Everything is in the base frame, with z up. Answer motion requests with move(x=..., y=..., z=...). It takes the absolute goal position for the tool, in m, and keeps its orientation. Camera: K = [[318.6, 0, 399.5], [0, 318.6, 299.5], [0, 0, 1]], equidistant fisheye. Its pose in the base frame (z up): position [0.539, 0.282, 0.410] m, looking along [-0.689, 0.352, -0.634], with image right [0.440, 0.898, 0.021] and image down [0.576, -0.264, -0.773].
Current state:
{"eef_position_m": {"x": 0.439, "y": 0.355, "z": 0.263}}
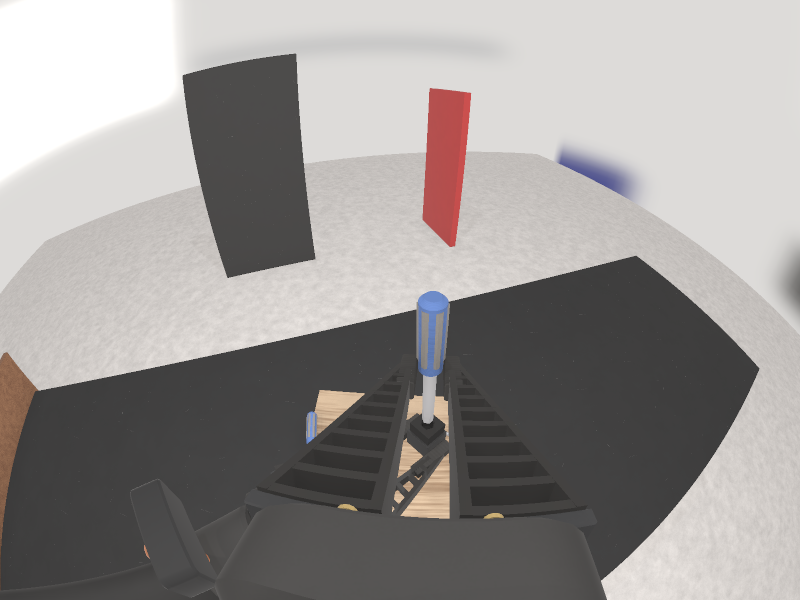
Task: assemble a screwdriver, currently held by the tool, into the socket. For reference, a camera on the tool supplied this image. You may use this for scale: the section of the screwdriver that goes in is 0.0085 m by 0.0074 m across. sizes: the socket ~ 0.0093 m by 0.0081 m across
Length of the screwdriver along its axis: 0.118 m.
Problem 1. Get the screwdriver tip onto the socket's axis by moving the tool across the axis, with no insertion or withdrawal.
move(x=0.442, y=0.354, z=0.263)
